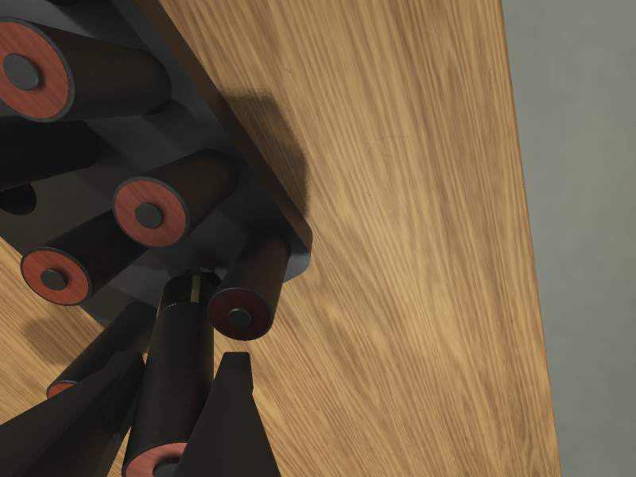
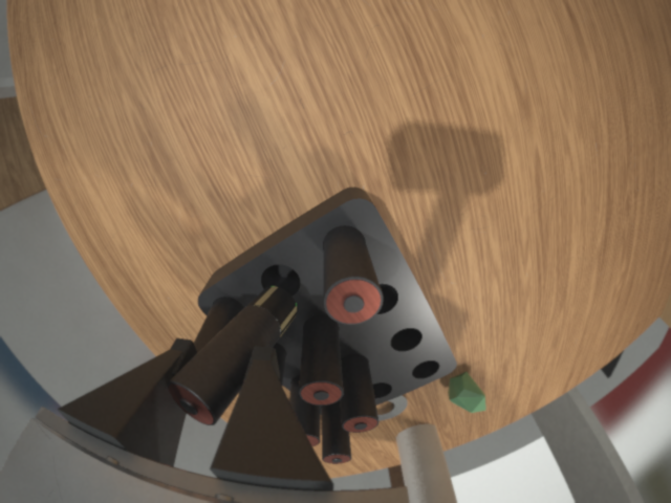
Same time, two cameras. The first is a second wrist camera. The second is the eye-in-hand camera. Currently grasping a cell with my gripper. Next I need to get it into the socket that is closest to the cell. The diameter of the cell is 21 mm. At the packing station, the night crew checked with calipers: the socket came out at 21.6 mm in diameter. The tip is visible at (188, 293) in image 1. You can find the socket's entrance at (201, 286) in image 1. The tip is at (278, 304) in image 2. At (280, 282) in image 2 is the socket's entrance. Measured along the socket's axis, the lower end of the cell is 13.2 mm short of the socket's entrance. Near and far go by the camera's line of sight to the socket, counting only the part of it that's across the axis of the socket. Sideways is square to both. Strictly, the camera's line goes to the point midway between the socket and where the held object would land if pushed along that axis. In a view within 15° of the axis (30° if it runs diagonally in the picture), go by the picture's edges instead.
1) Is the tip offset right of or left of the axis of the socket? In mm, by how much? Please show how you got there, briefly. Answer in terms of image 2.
Tip at (278, 304), socket at (280, 282)
Gap along the axis ≈ 13.2 mm
Pushed straight in, it lands at (281, 289)
Its miss has a component of 2.8 px right
Scale that way ≈ 1.85 px/mm
Offset = 2.8 / 1.85 = 1.5 mm
Answer: Right, 1.5 mm

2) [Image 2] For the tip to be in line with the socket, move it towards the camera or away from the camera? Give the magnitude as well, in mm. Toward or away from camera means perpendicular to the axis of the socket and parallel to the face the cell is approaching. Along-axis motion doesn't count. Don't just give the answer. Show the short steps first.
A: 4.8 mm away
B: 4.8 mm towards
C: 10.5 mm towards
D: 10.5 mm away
Image 2: tip at (278, 304), socket at (280, 282)
Image 1: tip at (188, 293), socket at (201, 286)
Let g be the gap along the axis, d the offset away from image 2's camera, and s the offset to the right in image 2
s ≈ 1.5 mm
In image 2 it looks 11.2 mm out along the axis: 0.55 g + 0.84 d - 0.01 s = 11.2
In image 1 it looks 5.3 mm out along the axis: 0.64 g - 0.72 d + 0.26 s = 5.3
Solving: g = 13.1 mm, d = 4.8 mm
Answer: B

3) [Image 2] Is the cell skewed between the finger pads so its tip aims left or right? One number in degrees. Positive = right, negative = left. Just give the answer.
+17

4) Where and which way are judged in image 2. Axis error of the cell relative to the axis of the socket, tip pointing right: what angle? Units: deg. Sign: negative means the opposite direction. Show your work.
Tip at (278, 304)
50 mm back along its center line: (221, 369)
If it were straight, that would be at (262, 384)
The difference has a component of 43.8 px left
At about 2.69 px/mm, that's 43.8 / 2.69 = 16.3 mm
Its rear end leans asin(16.3 / 50) = 19° that way, so its tip points right
Answer: +19
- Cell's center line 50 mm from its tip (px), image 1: (177, 394)
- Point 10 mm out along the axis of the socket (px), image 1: (193, 298)
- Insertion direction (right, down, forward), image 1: [0.02, -0.42, 0.91]
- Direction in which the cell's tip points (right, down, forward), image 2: [0.27, -0.35, 0.90]
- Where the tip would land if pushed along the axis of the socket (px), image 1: (199, 277)
